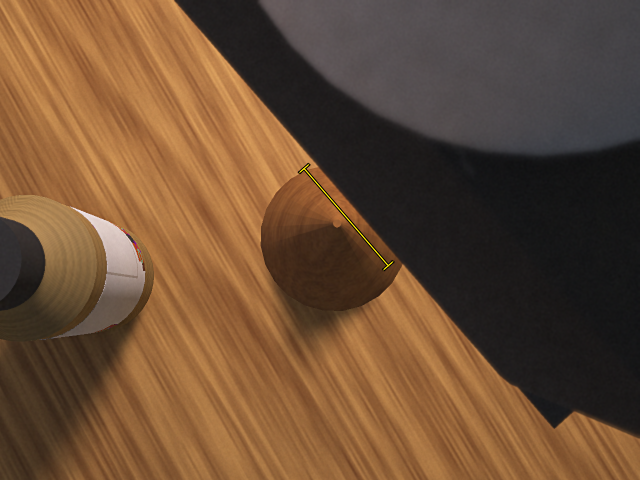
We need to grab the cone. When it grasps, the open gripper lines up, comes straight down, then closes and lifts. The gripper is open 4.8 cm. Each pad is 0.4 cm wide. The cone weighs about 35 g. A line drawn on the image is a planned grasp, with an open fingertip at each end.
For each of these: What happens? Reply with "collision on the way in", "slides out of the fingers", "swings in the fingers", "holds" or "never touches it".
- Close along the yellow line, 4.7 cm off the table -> slides out of the fingers
